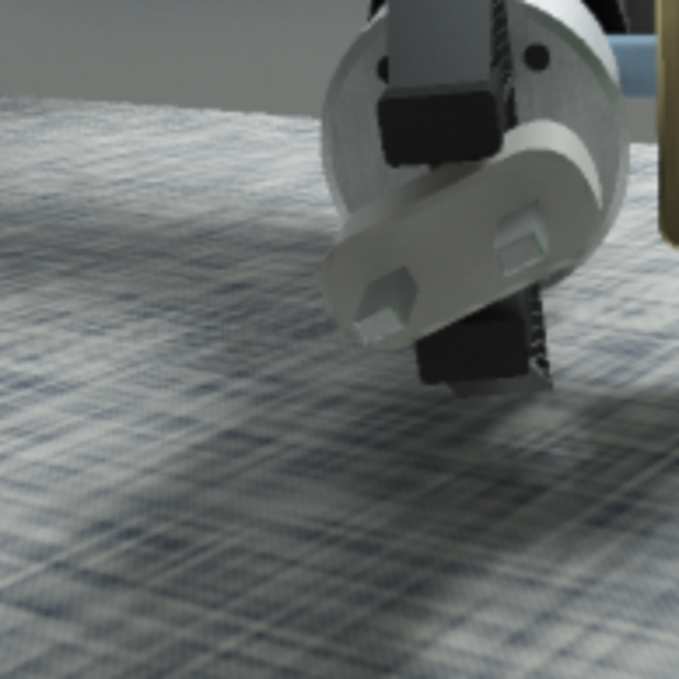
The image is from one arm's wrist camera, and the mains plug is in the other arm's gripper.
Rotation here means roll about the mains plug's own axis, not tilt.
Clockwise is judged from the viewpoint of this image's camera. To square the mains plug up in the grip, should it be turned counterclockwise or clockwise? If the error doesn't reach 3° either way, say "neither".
clockwise
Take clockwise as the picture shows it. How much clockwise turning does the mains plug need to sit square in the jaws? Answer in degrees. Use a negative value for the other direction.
21
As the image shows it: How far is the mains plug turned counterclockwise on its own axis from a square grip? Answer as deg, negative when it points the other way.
21
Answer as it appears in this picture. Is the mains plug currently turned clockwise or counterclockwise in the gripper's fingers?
counterclockwise
